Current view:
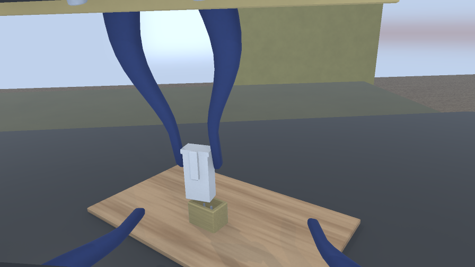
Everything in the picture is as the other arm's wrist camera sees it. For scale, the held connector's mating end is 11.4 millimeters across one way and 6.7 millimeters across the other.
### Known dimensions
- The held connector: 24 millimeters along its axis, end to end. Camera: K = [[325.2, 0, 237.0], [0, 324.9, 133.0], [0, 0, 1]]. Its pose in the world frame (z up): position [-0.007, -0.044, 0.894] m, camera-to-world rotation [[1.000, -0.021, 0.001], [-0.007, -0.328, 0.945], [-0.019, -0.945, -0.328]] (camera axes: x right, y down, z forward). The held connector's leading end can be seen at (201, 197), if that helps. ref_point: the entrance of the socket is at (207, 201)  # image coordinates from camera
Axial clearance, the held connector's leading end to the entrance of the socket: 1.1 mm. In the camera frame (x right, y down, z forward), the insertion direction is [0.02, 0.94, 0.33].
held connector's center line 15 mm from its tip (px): (199, 166)
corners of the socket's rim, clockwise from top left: (192, 201), (202, 194), (222, 202), (212, 209)
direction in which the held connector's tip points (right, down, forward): [0.02, 0.94, 0.33]
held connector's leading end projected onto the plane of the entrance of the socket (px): (201, 199)

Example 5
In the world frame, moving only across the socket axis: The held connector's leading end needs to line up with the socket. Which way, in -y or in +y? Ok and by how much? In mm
2.3 mm -y

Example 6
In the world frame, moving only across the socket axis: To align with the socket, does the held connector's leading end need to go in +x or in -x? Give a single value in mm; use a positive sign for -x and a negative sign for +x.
-2.9

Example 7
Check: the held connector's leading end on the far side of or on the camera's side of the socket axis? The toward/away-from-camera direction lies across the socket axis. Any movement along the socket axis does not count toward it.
far side

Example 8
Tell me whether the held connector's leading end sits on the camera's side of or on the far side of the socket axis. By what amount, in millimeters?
2.6 mm to the far side

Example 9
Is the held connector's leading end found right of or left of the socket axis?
left

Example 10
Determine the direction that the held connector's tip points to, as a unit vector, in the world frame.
[0.00, 0.00, -1.00]

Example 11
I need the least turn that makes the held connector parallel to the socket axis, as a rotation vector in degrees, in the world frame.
[0, 0, 0]

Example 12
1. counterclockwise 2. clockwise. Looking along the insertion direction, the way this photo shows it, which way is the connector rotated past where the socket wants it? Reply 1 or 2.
1

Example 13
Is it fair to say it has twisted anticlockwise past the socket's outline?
Yes

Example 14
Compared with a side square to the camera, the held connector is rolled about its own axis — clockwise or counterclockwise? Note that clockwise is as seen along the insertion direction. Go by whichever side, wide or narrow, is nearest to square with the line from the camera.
clockwise
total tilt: 0°
